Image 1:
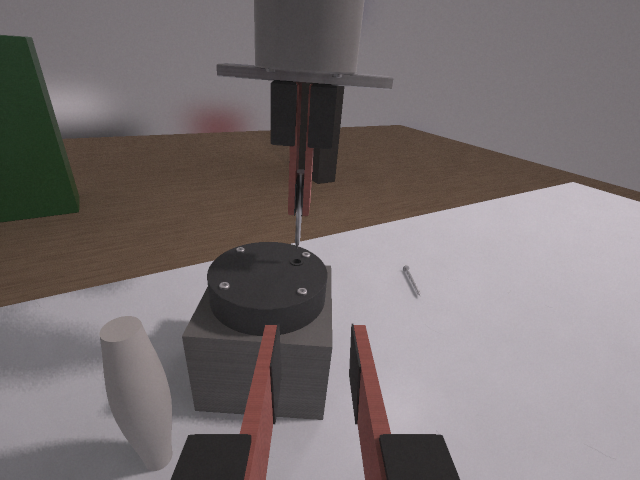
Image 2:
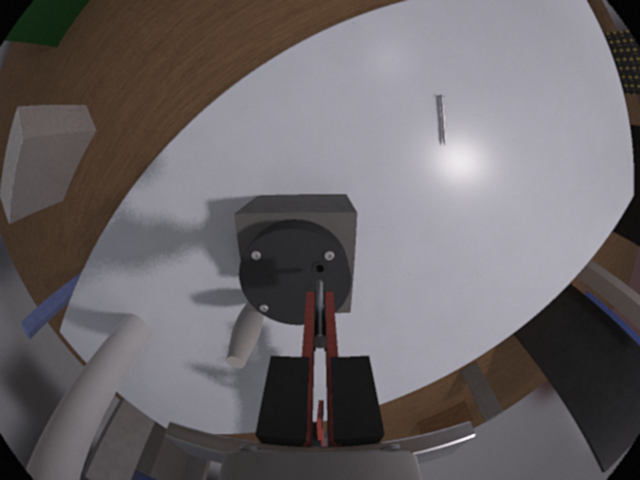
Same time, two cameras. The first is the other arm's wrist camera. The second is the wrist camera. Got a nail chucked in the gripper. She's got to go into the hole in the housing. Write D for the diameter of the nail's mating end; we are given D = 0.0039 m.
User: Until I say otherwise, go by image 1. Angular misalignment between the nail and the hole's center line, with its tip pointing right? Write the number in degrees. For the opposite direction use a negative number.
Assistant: -1
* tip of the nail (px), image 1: (296, 248)
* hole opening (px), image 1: (296, 261)
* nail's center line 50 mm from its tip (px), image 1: (300, 182)
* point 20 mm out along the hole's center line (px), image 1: (297, 237)
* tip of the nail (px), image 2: (319, 278)
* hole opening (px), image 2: (319, 268)
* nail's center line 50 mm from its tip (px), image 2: (320, 331)
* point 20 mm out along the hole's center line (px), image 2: (319, 284)
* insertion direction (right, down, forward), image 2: [0.00, -0.37, 0.93]
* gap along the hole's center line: 11.6 mm
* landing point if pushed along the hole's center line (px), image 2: (319, 269)
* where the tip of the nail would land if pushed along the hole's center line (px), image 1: (296, 261)

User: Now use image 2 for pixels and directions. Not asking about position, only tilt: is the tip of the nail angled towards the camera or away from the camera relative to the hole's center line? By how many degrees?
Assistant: 0°
